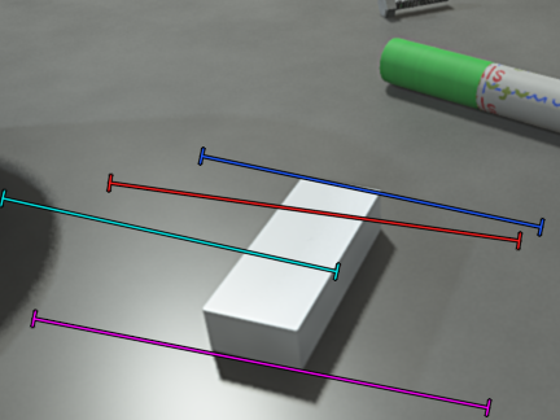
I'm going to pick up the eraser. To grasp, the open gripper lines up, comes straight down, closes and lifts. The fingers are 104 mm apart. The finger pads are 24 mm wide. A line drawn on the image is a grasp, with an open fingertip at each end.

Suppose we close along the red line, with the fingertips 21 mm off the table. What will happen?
The fingers miss it, and close on air.
